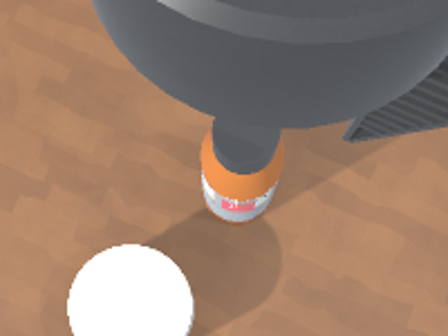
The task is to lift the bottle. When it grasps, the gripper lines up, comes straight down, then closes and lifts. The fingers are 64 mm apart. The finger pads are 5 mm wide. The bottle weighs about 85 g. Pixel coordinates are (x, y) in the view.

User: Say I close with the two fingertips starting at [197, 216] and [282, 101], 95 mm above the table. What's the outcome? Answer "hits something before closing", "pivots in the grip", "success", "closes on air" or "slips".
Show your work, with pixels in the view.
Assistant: Way in: clear.
The fingers overlap it by 22 mm from their tips.
Width at the pads: 30 mm
Once gripped, the pads press on it about 10° from head-on.
Weight: about 85 g
Center of mass: [240, 170], 2 mm horizontally from the middle of where it's gripped
The pads can hold that.
Answer: success
